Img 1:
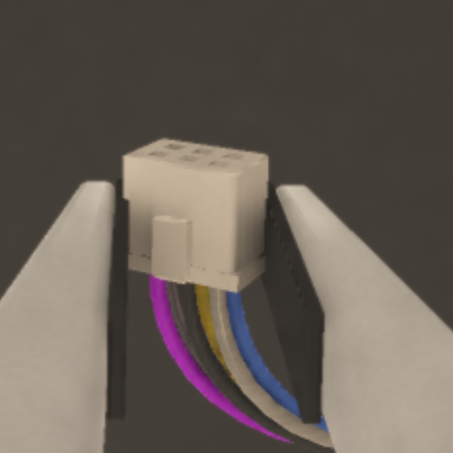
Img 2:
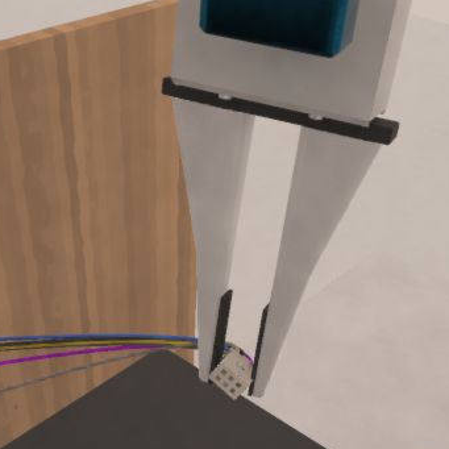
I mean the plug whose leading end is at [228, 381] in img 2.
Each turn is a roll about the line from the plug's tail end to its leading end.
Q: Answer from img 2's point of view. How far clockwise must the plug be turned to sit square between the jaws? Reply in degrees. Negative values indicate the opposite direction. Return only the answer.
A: -29
